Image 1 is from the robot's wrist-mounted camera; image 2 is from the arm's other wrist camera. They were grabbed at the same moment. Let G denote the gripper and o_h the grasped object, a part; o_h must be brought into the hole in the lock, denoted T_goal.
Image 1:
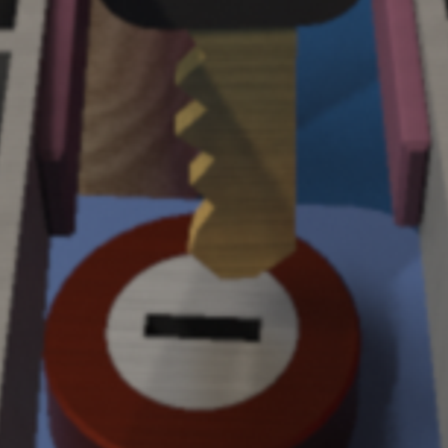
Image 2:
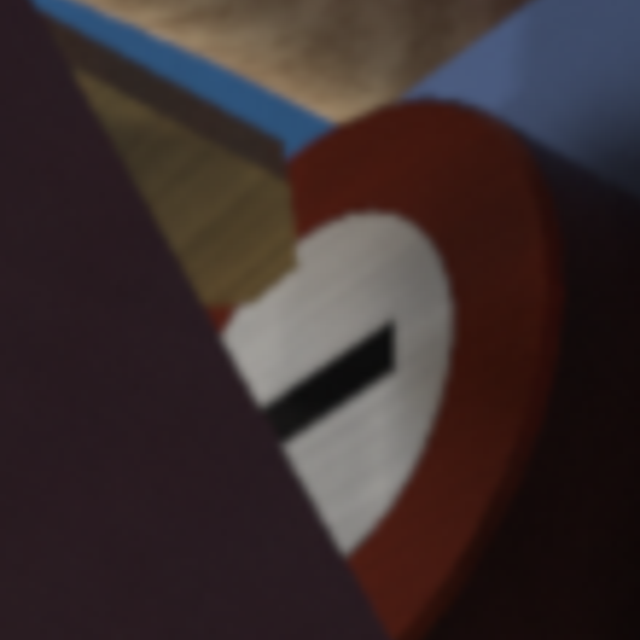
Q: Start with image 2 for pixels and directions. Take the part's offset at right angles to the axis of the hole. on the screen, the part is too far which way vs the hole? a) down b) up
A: b
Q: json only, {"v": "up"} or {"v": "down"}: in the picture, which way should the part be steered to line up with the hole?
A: {"v": "down"}
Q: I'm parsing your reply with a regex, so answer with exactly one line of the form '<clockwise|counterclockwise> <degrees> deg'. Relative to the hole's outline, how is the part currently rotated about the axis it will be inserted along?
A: counterclockwise 4.7 deg
